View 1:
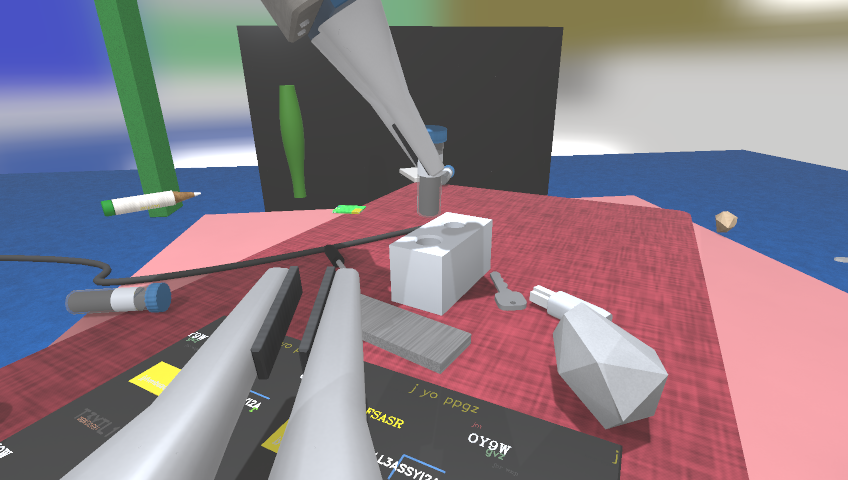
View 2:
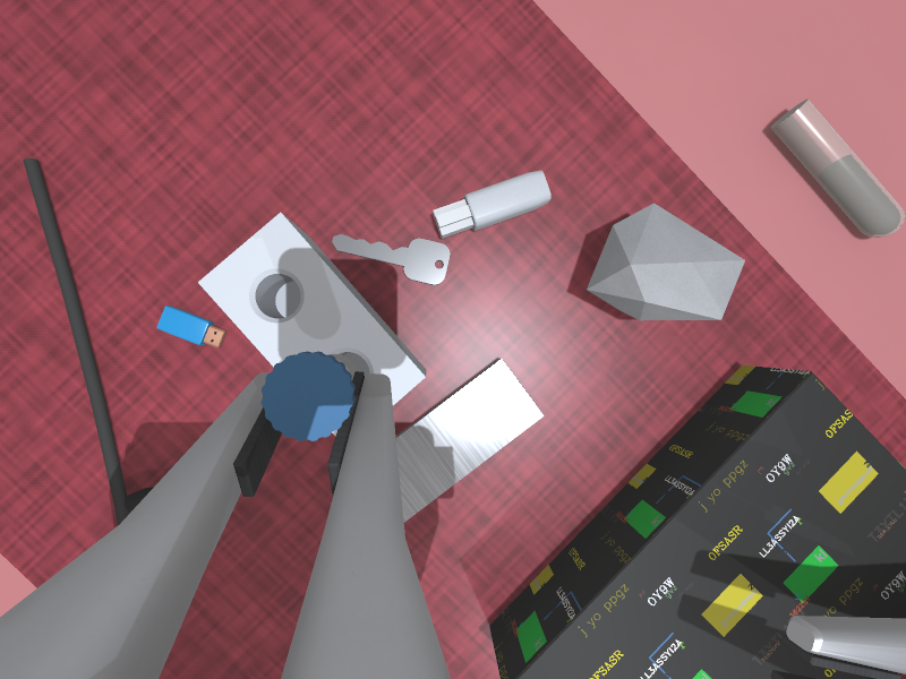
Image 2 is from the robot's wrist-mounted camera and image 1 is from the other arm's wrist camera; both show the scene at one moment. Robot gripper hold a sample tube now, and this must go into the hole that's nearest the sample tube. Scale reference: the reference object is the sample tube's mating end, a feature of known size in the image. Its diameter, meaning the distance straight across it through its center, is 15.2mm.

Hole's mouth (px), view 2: [346, 374]
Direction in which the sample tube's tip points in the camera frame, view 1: [-0.03, 0.90, 0.44]
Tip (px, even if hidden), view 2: [334, 377]
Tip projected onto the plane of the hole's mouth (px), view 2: [344, 373]
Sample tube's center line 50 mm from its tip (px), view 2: [311, 394]
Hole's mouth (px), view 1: [428, 239]
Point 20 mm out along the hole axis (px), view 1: [428, 211]
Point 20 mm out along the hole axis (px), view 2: [335, 379]
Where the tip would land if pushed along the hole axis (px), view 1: [428, 239]
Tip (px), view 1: [428, 213]
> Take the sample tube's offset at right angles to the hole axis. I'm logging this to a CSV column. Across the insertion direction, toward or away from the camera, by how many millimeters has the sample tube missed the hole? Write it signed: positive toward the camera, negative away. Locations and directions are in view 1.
-0.9
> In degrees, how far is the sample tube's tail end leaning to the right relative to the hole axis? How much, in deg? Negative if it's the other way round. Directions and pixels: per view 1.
2.1
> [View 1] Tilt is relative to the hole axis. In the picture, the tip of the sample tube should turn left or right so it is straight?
right
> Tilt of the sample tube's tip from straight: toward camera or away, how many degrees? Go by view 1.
Away, 5.1°
